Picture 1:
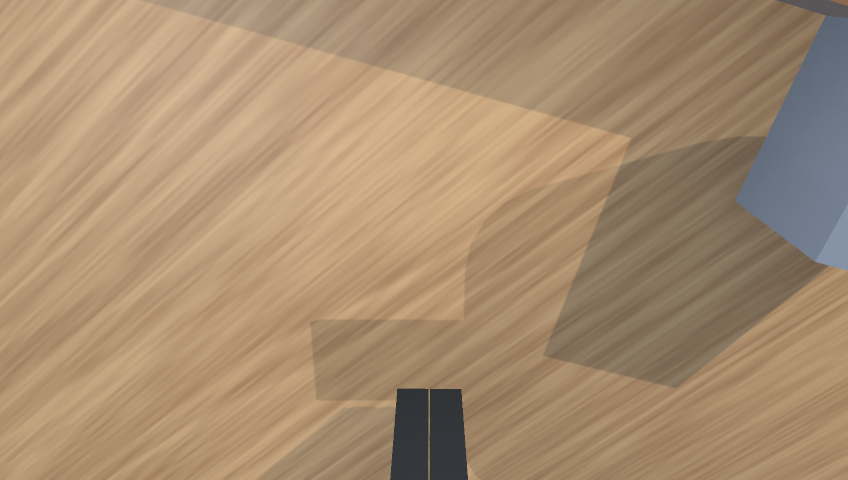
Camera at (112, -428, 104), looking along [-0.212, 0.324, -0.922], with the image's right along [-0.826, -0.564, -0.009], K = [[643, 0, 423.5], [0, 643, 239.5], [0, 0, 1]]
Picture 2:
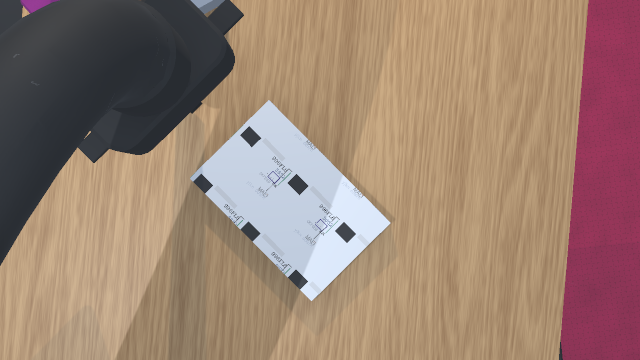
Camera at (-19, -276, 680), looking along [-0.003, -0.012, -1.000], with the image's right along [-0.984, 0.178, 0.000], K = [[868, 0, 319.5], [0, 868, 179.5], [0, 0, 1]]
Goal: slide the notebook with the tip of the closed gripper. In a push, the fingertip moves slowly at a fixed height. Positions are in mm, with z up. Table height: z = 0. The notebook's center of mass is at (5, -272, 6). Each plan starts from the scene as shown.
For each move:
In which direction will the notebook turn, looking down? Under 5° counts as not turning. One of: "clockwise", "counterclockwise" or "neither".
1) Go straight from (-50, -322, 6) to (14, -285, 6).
counterclockwise
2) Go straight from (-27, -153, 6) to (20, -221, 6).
clockwise
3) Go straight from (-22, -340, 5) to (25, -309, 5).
counterclockwise
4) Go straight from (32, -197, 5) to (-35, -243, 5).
counterclockwise
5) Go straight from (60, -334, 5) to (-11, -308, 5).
clockwise
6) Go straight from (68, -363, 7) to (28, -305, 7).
neither
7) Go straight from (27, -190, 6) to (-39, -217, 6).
counterclockwise
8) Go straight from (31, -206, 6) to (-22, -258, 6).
counterclockwise
